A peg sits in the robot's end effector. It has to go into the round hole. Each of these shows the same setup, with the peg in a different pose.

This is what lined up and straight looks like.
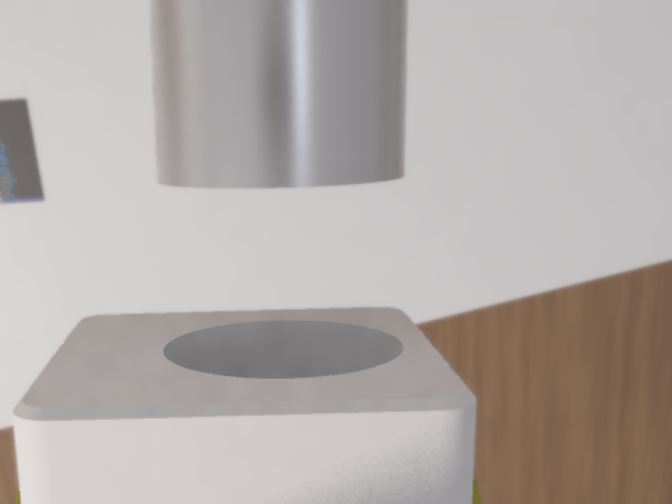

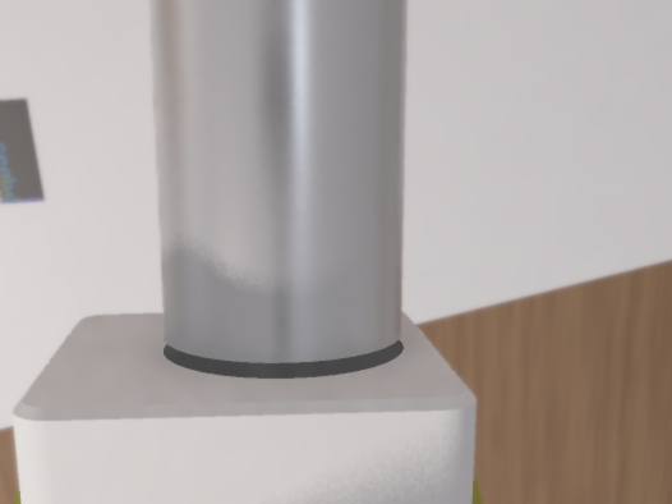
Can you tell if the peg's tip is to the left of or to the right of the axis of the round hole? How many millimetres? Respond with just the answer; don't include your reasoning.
Left, 0.1 mm
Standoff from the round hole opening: 1.8 mm

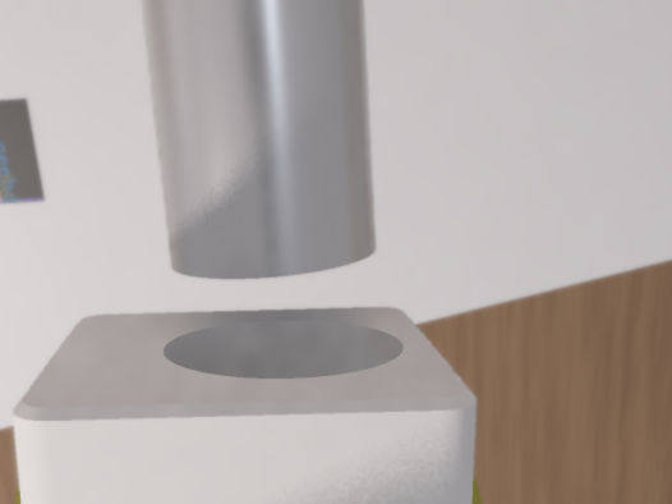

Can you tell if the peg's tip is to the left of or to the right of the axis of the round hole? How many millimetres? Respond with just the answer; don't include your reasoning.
Left, 1.1 mm
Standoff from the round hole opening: 8.6 mm

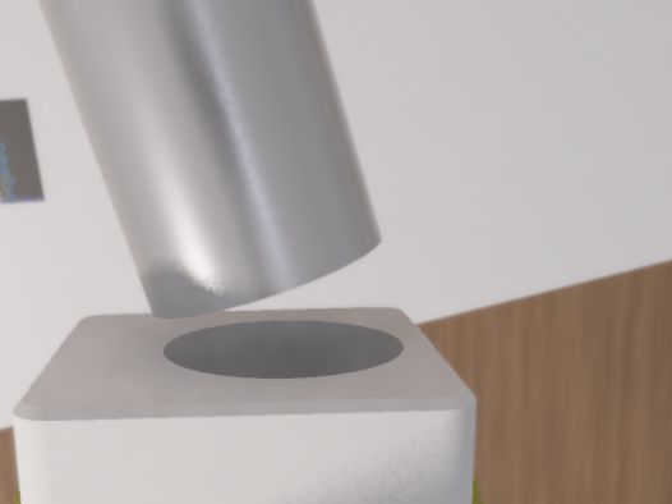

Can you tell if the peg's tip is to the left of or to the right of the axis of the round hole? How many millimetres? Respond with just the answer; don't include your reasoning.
Left, 2.0 mm
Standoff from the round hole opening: 9.5 mm

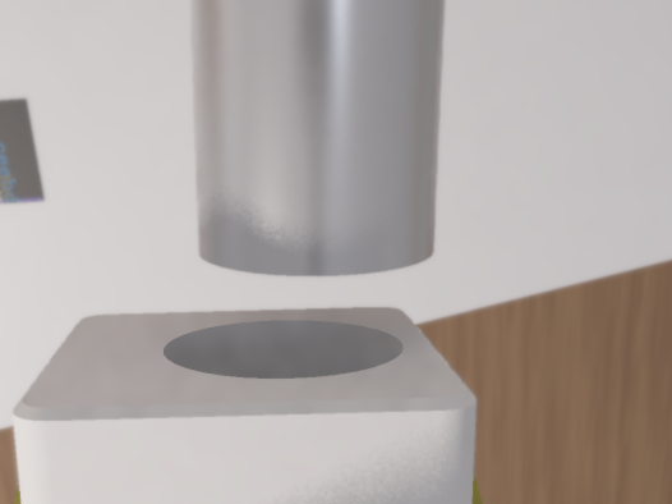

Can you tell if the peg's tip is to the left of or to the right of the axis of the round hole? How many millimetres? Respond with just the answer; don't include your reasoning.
Right, 4.3 mm
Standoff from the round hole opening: 11.7 mm

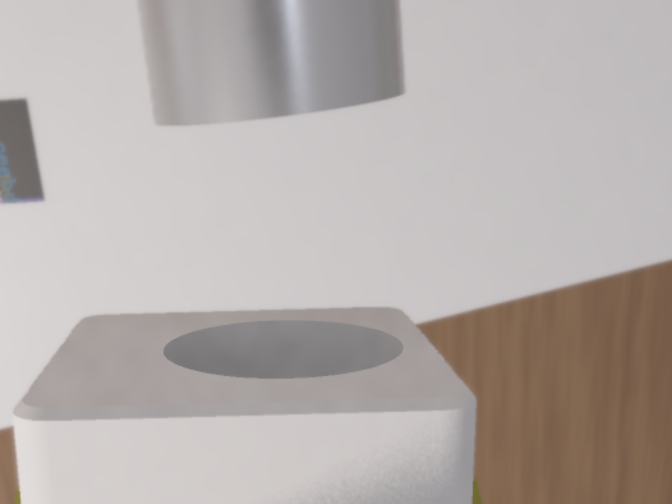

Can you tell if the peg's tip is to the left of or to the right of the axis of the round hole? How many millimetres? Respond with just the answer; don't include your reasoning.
0.0 mm
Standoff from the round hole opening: 29.4 mm

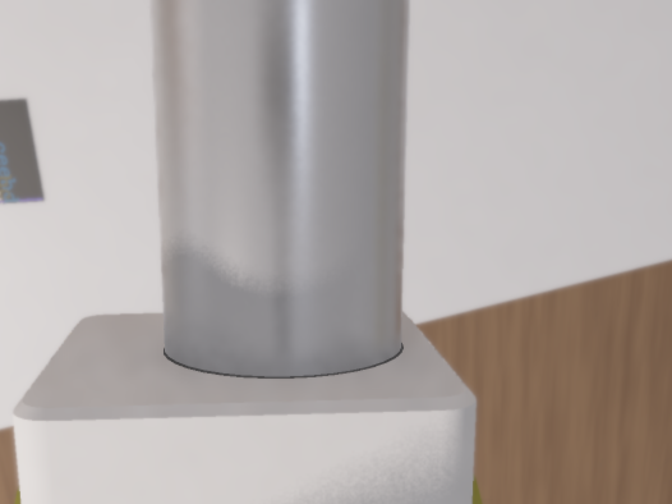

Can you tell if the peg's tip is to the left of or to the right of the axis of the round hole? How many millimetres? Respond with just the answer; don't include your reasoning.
Left, 0.1 mm
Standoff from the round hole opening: 0.3 mm

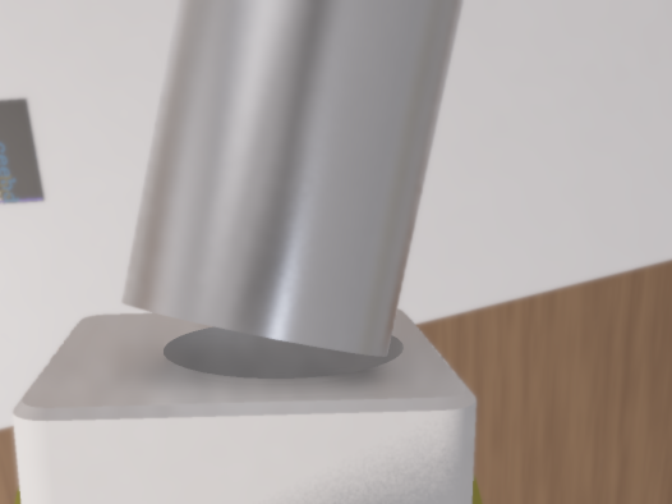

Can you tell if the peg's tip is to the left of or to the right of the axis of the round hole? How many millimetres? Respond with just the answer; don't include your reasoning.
Left, 3.4 mm
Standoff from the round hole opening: 5.7 mm
